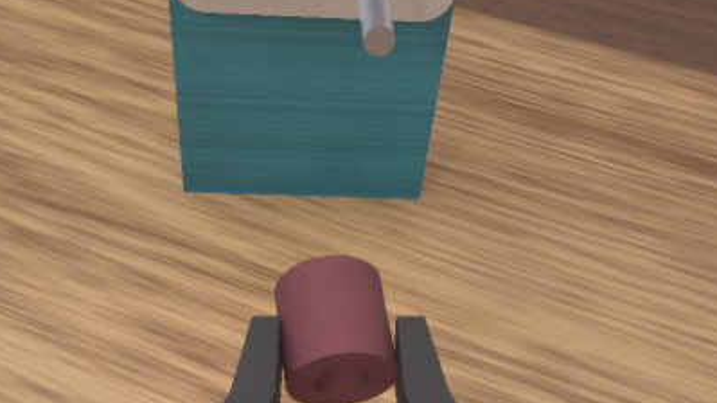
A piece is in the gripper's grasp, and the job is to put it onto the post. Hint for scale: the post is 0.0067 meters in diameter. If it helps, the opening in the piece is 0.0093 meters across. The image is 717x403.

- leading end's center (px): (327, 286)
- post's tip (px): (379, 41)
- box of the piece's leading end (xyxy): [274, 254, 379, 315]
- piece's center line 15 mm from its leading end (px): (338, 360)
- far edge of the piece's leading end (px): (331, 314)
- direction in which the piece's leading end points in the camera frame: [-0.13, -0.85, 0.52]
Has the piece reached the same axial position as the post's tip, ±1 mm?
no
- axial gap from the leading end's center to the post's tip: 59.2 mm
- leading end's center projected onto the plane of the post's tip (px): (319, 101)
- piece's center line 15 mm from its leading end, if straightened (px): (330, 350)
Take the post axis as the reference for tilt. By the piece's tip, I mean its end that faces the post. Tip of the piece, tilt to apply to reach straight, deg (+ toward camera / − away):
-12°
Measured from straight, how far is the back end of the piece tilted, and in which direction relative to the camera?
12°, away from the camera
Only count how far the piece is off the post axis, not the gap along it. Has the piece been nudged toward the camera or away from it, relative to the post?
Away from it
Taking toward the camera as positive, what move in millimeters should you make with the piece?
13.0 mm
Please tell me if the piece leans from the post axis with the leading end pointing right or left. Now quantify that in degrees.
left, 5°
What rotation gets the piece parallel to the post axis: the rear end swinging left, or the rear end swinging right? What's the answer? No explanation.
left
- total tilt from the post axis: 13°
